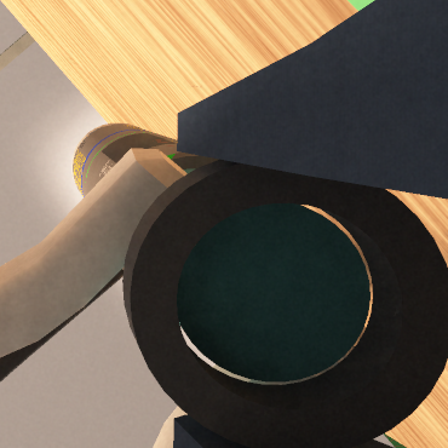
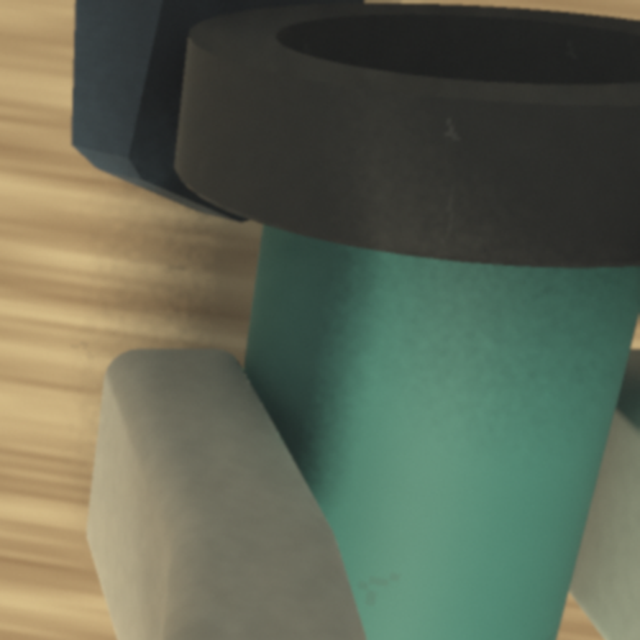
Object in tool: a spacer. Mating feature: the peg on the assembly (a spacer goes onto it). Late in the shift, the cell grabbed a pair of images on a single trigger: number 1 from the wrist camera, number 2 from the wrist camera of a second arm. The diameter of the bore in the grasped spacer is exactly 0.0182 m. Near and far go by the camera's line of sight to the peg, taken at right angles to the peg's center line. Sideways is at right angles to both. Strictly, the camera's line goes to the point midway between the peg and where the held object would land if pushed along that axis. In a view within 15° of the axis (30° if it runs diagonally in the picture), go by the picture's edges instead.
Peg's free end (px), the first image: [268, 290]
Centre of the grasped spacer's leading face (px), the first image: [266, 289]
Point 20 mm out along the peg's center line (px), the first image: [344, 353]
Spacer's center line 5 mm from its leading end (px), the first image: [281, 302]
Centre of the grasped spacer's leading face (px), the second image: [454, 185]
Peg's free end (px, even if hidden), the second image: [459, 188]
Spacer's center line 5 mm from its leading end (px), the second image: [474, 78]
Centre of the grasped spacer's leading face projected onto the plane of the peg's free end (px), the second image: [454, 188]
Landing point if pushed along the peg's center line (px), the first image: [265, 289]
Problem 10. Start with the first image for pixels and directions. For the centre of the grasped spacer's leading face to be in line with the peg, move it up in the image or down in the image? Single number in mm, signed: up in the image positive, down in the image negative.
-0.1
